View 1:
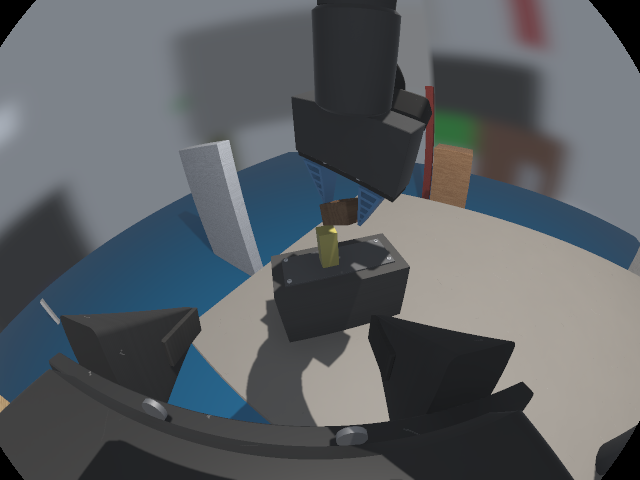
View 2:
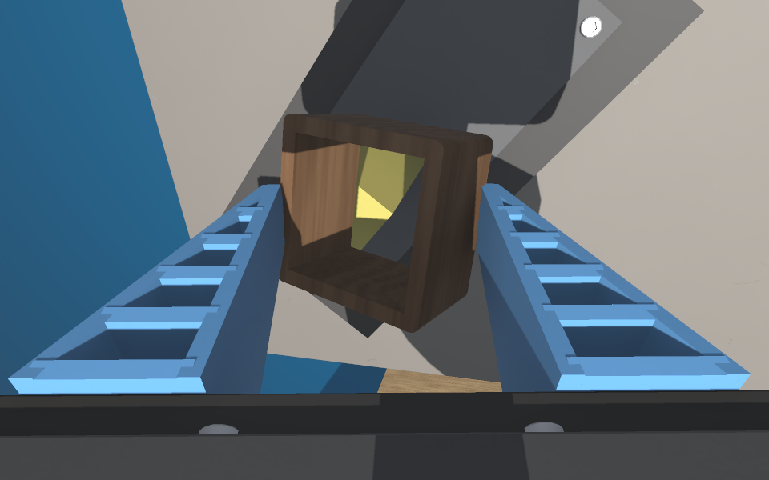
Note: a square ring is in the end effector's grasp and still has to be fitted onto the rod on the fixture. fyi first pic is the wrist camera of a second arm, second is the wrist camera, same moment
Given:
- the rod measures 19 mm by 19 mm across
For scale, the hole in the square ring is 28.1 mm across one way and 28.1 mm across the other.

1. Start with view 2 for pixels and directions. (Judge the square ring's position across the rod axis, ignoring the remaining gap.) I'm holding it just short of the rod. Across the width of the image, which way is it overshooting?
To the right.
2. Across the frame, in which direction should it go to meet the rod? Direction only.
left
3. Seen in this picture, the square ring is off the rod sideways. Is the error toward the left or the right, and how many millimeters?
Toward the right, 19.5 mm
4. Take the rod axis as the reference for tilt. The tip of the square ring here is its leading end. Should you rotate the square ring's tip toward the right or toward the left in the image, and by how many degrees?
Toward the left, 17.4°
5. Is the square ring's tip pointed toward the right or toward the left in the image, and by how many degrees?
Toward the right, 17.4°
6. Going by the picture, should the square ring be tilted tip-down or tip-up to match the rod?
tip-up
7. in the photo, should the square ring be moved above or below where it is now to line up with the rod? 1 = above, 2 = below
2
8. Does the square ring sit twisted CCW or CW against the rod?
It sits twisted 34.6° CCW.
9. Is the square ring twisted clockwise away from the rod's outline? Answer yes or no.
No
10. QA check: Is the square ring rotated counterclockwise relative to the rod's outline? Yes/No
Yes
